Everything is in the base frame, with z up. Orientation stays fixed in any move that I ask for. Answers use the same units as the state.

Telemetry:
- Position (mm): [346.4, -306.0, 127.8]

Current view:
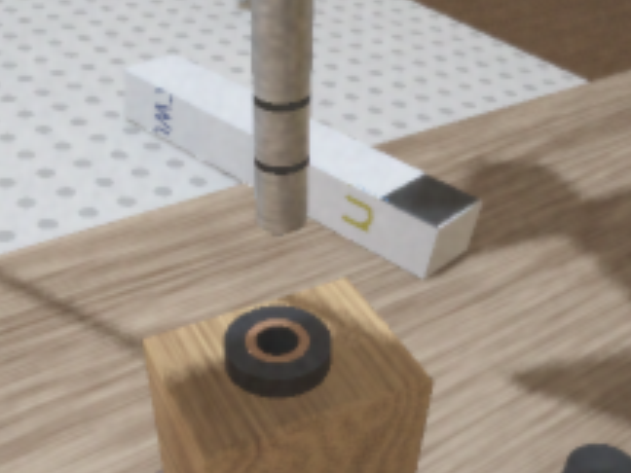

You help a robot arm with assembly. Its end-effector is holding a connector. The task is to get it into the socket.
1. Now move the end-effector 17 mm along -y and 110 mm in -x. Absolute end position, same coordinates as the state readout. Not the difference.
[236.4, -323.0, 127.8]
